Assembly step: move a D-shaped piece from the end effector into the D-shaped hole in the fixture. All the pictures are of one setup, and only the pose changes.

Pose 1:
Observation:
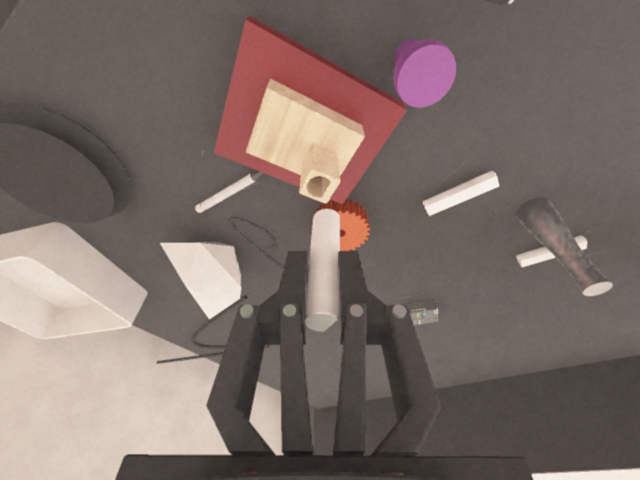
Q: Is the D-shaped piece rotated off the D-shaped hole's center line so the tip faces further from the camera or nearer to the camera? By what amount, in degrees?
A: 0°

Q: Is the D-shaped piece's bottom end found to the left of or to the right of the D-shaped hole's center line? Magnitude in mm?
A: 4.3 mm right

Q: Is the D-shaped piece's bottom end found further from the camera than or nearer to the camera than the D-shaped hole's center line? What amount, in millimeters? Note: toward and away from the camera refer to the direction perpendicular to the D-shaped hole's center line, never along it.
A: 3.3 mm nearer

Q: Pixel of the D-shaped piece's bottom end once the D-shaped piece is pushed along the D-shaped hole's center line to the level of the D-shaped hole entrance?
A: (326, 182)

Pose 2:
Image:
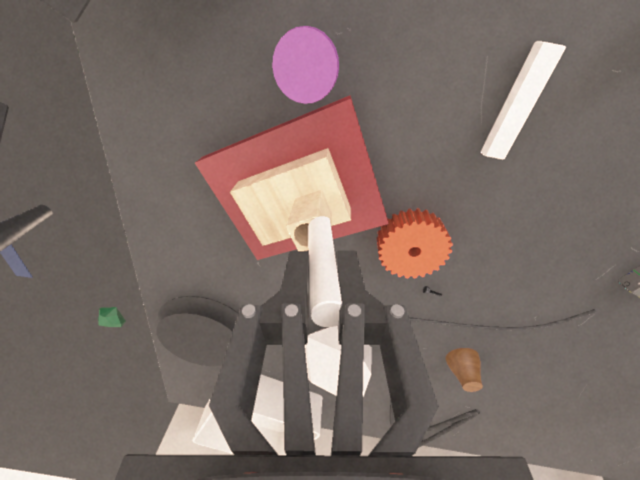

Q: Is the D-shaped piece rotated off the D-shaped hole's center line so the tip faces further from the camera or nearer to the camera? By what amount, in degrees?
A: 1° further

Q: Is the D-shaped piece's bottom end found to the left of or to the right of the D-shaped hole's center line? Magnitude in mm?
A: 6.8 mm right

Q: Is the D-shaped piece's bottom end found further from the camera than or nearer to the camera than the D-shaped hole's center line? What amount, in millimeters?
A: 8.1 mm nearer

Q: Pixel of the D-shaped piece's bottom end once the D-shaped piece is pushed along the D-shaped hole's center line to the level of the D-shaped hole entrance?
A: (321, 225)

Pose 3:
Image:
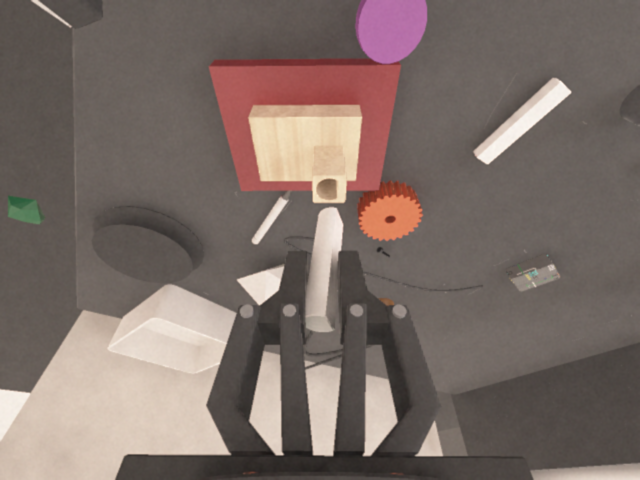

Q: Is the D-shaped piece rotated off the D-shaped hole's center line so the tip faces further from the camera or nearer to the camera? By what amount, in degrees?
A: 0°

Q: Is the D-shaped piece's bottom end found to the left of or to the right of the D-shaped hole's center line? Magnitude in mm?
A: 1.2 mm right

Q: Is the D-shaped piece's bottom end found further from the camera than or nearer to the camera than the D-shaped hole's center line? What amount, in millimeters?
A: 1.2 mm nearer

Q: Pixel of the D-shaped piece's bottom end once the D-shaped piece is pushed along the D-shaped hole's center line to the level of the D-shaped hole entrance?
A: (331, 188)

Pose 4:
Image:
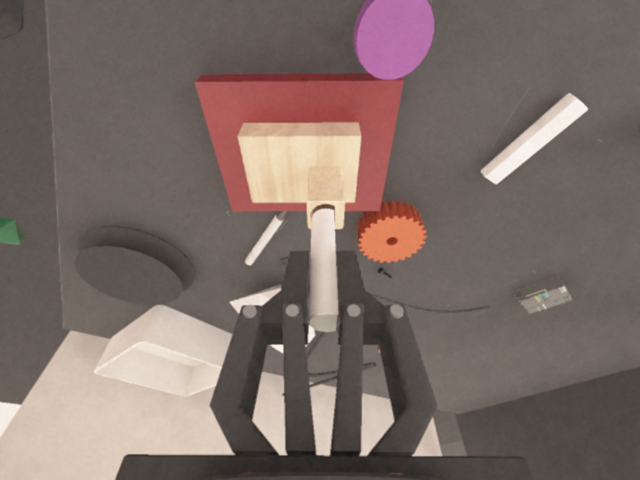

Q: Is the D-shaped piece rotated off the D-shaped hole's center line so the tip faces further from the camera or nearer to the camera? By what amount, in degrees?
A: 0°

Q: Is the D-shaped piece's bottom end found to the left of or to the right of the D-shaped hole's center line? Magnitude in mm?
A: 0.0 mm

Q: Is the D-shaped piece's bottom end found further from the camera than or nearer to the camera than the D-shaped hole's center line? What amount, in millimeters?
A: 0.0 mm

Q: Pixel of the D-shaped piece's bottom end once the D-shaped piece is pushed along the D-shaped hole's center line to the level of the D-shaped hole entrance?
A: (325, 215)

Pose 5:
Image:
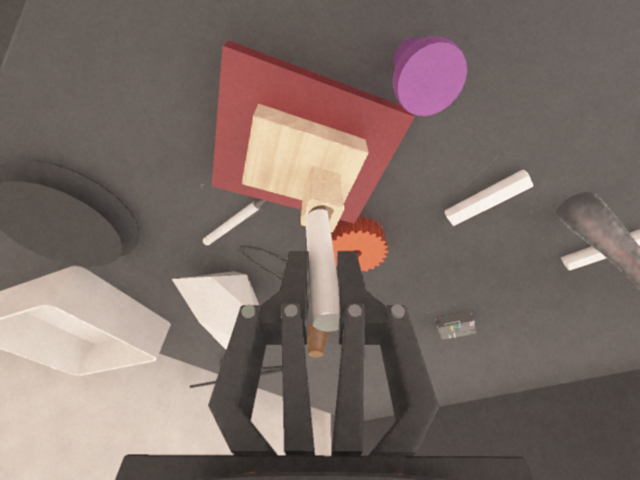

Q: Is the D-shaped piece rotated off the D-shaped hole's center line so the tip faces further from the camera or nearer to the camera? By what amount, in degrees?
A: 0°

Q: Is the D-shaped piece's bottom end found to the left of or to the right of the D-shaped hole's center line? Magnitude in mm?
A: 1.4 mm left

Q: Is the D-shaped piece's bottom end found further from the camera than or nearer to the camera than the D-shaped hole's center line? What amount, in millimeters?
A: 3.9 mm nearer

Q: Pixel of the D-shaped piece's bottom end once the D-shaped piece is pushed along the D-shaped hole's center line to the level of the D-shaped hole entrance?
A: (319, 211)

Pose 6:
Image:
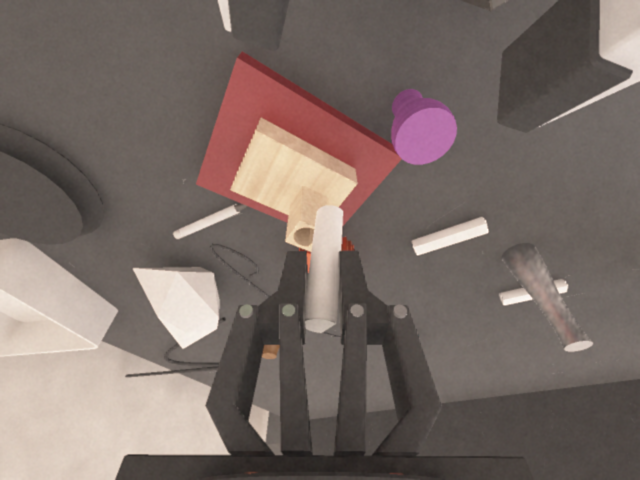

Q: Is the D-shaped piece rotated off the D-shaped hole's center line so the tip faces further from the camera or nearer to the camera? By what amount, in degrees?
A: 6° nearer

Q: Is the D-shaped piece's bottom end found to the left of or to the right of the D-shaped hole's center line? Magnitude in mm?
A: 12.8 mm right

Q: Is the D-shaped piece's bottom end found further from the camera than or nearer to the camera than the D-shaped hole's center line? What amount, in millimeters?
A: 21.9 mm nearer

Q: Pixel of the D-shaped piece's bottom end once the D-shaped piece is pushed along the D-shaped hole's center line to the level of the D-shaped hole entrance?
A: (330, 209)

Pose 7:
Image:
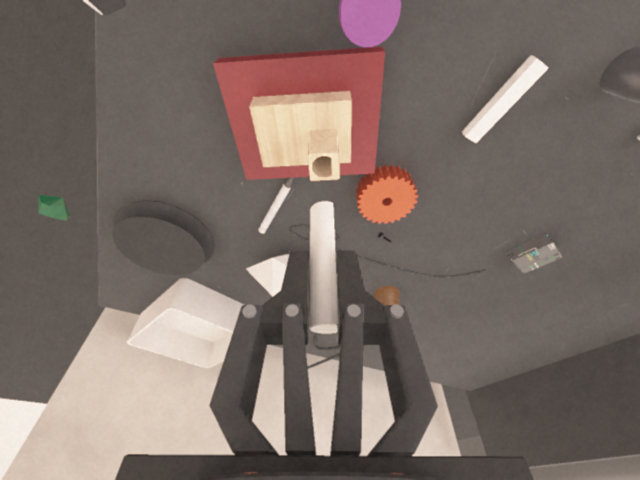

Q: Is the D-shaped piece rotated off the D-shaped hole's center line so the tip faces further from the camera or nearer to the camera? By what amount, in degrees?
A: 12° nearer

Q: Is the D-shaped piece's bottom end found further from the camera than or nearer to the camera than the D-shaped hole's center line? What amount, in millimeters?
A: 5.2 mm nearer

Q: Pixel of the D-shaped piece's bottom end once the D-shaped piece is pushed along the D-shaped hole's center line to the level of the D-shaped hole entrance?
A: (324, 160)
